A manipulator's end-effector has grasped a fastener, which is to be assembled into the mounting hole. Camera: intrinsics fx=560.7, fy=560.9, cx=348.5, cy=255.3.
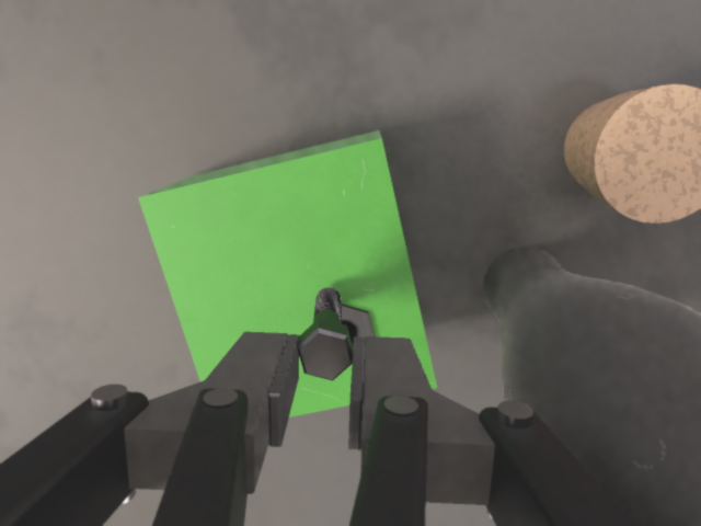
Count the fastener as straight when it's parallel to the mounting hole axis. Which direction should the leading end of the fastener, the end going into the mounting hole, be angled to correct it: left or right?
right
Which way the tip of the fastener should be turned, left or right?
It should be turned to the right.
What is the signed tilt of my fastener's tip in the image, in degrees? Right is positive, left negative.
-3.0°
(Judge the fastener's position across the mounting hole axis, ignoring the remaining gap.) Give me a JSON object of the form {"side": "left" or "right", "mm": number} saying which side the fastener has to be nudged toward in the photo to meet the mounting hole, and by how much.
{"side": "right", "mm": 4.9}
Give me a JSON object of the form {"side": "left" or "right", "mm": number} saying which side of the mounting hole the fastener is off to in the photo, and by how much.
{"side": "left", "mm": 4.9}
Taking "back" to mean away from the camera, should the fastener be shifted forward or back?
back
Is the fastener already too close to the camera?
Yes
